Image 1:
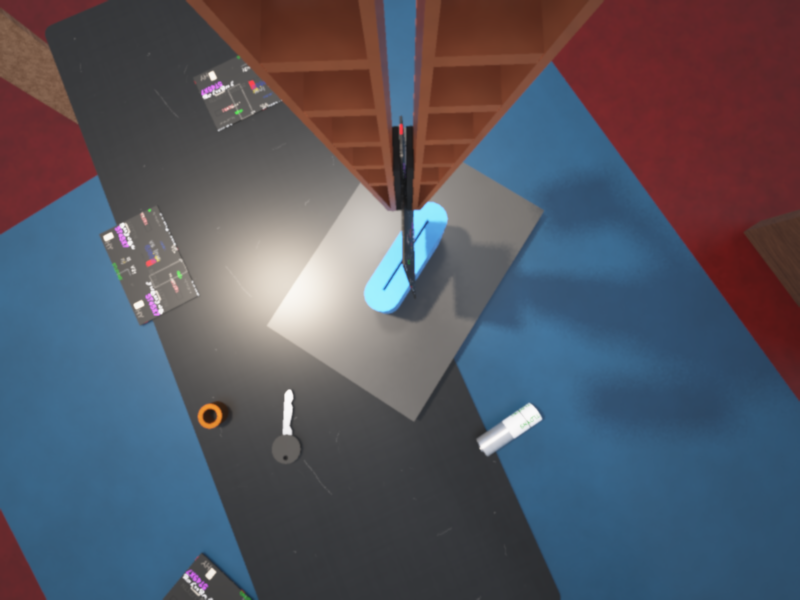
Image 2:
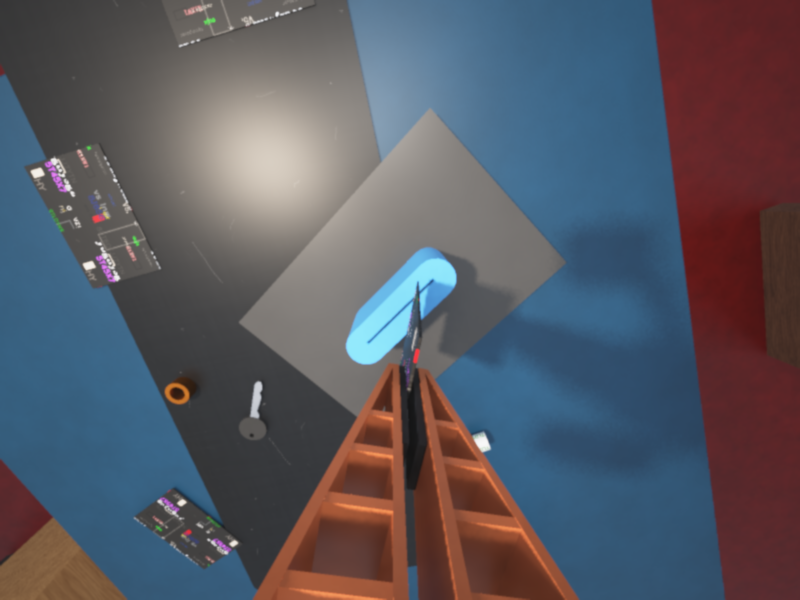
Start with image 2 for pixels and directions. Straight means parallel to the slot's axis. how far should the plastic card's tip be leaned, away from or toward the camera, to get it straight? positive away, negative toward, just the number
-4°
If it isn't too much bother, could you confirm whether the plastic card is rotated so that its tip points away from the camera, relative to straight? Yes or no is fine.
Yes
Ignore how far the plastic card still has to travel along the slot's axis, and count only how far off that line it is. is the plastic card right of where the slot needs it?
yes
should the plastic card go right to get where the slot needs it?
no
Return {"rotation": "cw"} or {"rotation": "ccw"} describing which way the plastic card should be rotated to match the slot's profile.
{"rotation": "cw"}
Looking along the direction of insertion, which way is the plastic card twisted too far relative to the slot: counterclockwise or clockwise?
counterclockwise
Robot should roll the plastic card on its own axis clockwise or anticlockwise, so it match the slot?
clockwise
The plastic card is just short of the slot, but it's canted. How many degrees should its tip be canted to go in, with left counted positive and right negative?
+3°
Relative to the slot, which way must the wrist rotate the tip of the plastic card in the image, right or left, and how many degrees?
Left, 3 degrees
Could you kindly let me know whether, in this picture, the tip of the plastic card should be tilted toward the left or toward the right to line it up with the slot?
The tip should be tilted toward the left.
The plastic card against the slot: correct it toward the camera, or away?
toward the camera
